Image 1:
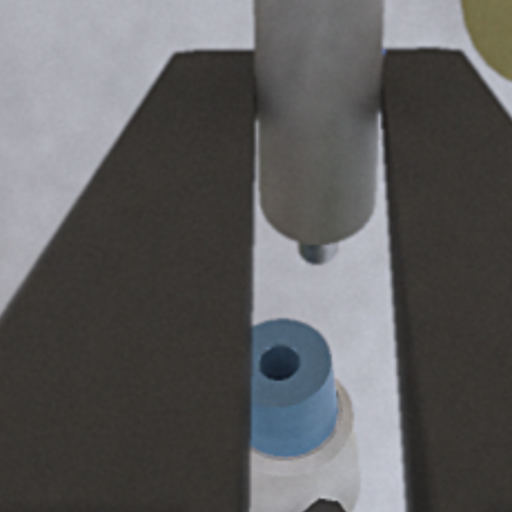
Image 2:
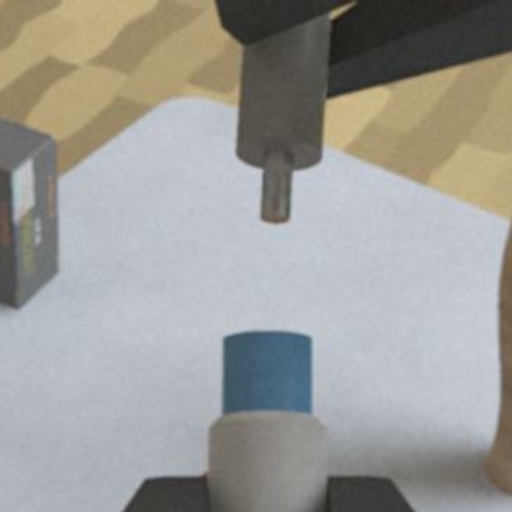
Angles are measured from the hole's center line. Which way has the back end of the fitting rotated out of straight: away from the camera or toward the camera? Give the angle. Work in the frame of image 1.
Toward the camera, 2°
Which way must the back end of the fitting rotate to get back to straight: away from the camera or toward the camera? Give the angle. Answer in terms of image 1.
Away from the camera, 2°
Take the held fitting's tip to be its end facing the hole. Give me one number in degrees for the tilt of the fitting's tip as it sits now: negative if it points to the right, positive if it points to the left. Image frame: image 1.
+4°
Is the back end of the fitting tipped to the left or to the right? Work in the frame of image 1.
right
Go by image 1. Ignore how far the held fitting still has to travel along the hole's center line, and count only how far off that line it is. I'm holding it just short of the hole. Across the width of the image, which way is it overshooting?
To the right.
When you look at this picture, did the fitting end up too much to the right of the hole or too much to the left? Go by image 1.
right
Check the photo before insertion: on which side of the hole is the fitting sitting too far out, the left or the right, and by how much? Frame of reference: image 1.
The right, 5.0 mm
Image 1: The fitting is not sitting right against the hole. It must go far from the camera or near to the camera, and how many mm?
Near to the camera, by 1.1 mm.
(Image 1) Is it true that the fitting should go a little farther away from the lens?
No
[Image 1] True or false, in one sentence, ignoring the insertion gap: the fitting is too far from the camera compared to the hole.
True, it is too far from the camera.
